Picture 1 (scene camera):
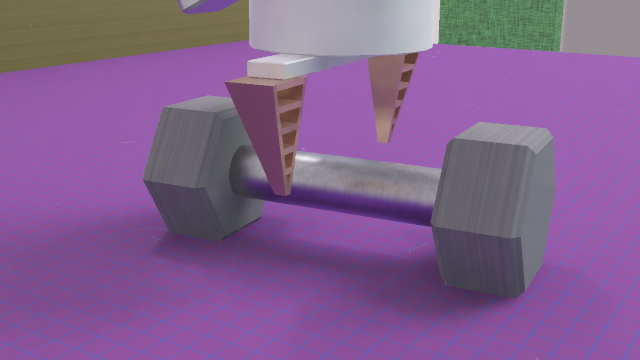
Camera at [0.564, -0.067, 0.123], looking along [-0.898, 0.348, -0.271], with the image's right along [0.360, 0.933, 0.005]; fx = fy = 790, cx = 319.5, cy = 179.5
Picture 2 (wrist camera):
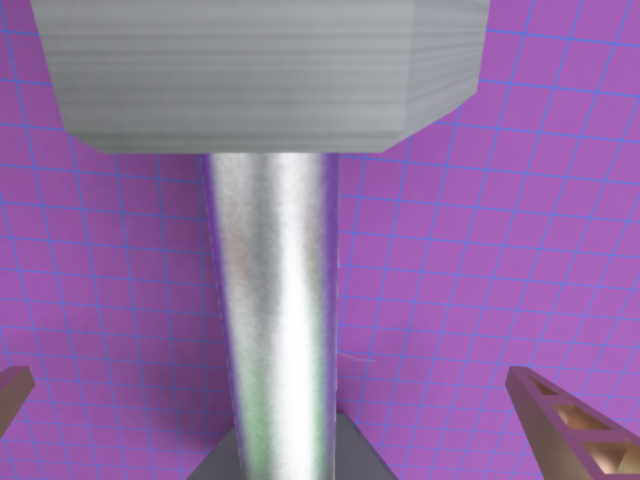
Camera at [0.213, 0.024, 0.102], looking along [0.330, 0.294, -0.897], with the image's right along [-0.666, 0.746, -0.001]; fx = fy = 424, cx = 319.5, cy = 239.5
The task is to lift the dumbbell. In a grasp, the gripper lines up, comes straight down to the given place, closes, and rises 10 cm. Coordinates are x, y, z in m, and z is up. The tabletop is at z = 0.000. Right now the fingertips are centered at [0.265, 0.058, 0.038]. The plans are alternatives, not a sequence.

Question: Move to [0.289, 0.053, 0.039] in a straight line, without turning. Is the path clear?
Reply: Yes

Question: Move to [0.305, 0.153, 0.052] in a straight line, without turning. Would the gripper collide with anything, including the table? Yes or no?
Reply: Yes
